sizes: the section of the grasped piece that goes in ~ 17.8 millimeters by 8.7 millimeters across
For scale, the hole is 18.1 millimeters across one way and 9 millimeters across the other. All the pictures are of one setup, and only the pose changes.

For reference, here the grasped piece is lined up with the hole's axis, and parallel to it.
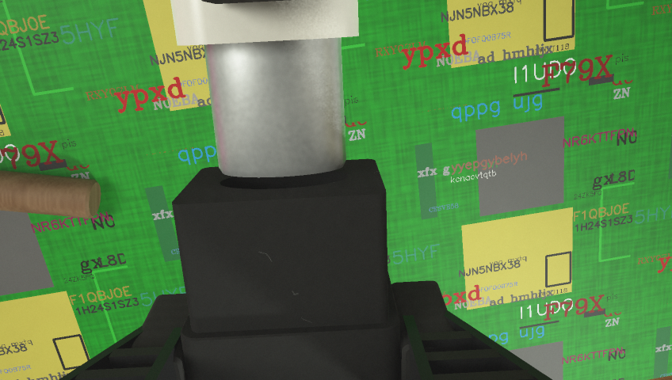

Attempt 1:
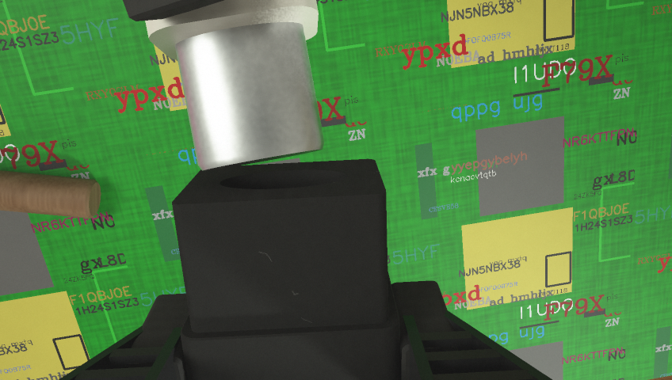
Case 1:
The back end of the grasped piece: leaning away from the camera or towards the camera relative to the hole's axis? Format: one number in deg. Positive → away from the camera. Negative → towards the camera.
16
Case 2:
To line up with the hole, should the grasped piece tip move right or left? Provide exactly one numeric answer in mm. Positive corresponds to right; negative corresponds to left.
2.7
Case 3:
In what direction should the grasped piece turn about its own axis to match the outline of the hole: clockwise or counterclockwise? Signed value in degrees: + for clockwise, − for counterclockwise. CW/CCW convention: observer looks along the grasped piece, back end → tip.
4
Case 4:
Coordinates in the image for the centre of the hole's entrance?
[284, 178]
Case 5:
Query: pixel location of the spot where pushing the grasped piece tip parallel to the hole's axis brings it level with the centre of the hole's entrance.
[264, 179]
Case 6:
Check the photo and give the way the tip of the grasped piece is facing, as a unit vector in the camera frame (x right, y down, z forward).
[0.18, 0.98, 0.03]
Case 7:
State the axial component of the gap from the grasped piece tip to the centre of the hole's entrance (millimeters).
2.9 mm

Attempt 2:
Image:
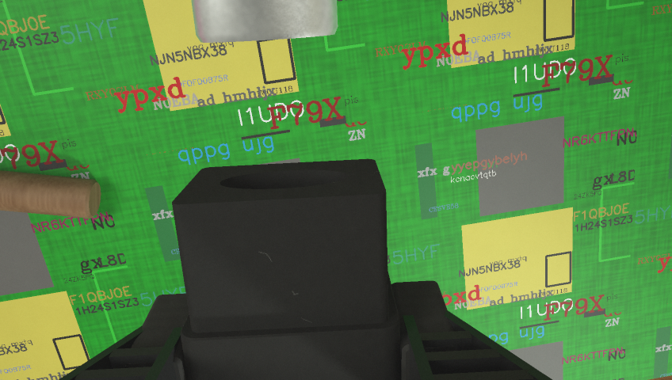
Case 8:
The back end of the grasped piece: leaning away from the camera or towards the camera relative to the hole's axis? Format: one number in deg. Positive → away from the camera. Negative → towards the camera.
-2
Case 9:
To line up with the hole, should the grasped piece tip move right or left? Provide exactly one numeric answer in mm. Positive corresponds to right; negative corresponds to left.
0.4
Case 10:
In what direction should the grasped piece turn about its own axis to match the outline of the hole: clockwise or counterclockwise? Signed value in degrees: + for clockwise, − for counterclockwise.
13
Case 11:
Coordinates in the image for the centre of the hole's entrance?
[284, 178]
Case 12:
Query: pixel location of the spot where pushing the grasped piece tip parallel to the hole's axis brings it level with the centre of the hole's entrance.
[281, 182]
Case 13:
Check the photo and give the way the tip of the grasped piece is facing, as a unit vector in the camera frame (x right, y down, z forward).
[0.05, 0.94, 0.34]
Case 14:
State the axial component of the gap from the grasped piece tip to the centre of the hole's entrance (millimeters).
19.1 mm

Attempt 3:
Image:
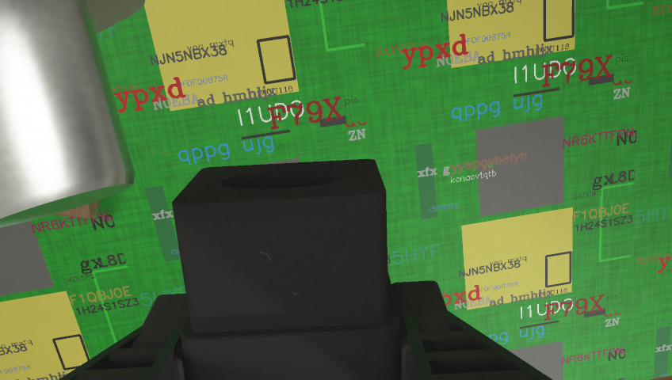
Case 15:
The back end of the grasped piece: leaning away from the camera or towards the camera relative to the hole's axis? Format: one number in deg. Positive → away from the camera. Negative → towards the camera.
20
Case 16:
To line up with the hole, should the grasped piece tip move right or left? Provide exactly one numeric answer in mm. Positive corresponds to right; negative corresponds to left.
24.2
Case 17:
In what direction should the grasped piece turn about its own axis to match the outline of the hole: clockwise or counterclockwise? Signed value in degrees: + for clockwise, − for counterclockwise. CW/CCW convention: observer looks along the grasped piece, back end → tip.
-21
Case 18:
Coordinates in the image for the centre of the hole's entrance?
[284, 178]
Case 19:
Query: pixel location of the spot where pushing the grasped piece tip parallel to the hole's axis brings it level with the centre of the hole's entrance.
[69, 266]
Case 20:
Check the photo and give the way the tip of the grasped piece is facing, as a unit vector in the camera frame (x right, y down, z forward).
[0.27, 0.96, 0.00]
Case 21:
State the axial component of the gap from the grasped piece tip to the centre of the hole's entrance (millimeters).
5.8 mm

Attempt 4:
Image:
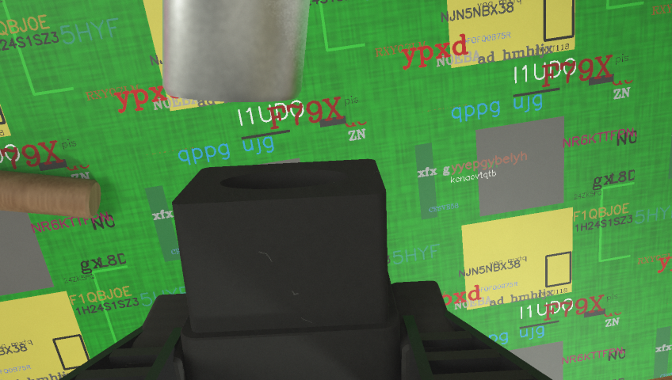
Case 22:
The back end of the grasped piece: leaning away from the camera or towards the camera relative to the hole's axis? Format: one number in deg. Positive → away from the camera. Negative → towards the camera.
-5
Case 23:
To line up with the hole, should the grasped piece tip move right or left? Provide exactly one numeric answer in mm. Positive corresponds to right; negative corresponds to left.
5.2
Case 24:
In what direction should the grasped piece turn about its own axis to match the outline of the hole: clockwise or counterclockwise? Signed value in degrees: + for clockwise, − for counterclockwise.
30
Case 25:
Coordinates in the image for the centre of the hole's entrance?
[284, 178]
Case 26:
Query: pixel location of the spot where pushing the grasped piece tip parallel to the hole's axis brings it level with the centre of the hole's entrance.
[246, 190]
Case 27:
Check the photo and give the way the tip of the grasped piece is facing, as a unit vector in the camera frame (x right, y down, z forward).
[-0.12, 0.93, 0.36]
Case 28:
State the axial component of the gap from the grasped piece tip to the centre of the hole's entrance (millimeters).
12.6 mm

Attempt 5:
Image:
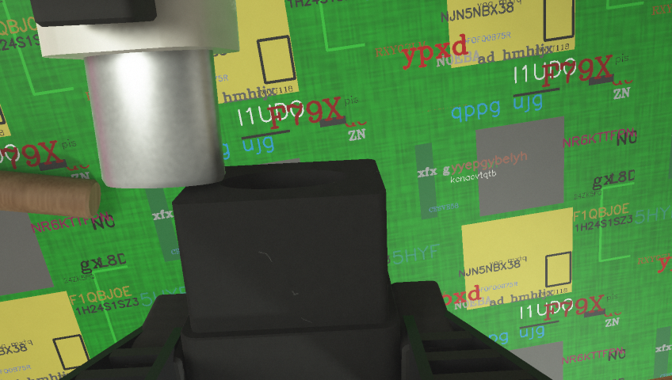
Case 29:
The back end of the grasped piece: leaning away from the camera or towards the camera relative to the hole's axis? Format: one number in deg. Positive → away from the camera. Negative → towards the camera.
5
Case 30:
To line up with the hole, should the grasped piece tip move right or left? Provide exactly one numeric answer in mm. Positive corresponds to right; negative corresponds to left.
16.4
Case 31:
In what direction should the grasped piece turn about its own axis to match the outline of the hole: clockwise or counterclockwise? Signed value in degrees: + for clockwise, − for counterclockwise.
-9
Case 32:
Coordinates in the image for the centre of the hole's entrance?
[284, 178]
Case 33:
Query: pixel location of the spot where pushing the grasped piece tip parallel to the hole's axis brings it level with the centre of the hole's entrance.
[164, 185]
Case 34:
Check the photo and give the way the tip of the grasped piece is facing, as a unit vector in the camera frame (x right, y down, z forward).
[0.05, 0.98, 0.21]
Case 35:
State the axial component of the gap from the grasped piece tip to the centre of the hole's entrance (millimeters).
0.6 mm
